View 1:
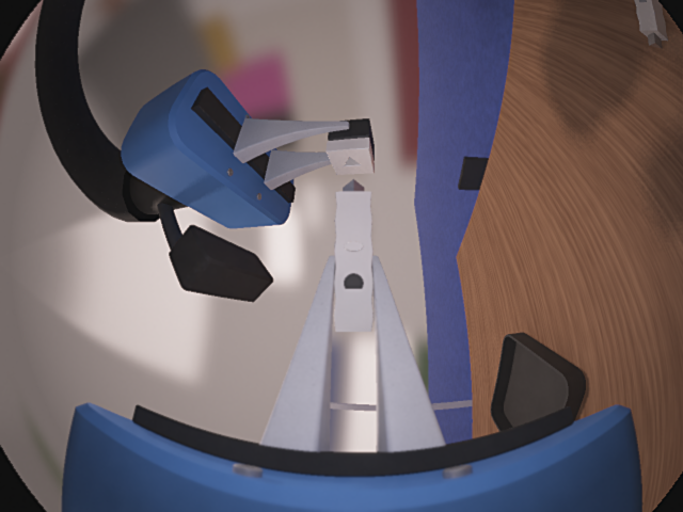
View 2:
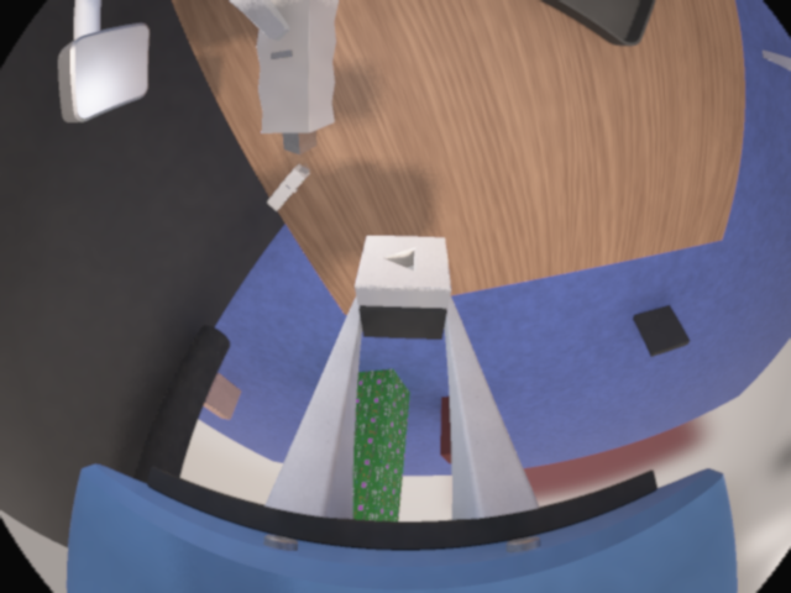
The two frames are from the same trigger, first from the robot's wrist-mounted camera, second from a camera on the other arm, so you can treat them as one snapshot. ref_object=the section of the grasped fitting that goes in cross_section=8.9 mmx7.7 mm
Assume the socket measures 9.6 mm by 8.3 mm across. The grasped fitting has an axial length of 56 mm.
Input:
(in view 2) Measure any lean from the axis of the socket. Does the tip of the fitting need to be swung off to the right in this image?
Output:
Yes.
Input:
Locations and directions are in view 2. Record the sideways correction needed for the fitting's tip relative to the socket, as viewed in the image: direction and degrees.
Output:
Right, 5°
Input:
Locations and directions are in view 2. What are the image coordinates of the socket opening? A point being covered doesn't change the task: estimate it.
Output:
(404, 258)
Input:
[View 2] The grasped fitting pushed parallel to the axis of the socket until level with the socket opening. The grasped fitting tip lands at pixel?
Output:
(317, 242)
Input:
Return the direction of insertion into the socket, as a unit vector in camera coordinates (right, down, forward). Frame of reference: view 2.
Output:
[-0.01, 0.70, 0.71]
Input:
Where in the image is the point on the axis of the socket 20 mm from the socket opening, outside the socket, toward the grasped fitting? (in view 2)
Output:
(405, 193)
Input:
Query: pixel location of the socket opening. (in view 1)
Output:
(351, 162)
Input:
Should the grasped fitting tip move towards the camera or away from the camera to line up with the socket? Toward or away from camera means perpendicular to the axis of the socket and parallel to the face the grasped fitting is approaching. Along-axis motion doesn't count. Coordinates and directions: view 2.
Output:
Towards
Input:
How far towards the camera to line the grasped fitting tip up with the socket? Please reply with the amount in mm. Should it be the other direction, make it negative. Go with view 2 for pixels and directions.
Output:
13.4
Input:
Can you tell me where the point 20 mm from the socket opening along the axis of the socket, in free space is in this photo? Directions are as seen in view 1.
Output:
(349, 194)
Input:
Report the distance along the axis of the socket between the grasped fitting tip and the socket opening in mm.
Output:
29.9 mm
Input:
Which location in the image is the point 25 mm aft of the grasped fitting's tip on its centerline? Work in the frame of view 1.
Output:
(353, 245)
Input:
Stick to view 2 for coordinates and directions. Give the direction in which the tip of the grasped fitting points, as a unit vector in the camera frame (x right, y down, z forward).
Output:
[-0.08, 0.72, 0.69]
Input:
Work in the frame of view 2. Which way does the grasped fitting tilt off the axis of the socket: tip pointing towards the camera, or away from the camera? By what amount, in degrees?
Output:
1° towards
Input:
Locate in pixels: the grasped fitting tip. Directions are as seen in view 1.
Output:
(353, 184)
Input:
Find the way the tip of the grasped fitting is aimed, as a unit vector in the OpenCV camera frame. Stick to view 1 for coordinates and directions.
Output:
[0.00, -0.98, 0.18]
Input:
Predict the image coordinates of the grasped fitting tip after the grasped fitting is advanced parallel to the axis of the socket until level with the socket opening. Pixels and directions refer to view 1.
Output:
(356, 129)
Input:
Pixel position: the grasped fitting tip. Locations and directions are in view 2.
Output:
(300, 150)
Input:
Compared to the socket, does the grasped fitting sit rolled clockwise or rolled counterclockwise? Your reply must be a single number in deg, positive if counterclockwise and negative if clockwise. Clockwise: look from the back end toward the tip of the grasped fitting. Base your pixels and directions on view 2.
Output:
-10
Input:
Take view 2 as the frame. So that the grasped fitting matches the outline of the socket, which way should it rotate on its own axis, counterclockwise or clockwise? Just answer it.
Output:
Counterclockwise
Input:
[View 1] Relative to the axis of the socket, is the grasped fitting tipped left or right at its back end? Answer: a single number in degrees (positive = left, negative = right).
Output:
-3
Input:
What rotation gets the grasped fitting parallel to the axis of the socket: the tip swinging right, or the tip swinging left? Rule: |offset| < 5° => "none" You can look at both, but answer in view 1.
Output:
none
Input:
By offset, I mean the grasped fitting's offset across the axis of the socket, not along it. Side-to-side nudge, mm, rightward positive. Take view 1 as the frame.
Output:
-1.5 mm
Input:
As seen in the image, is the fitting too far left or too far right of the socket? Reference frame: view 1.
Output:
Too far right
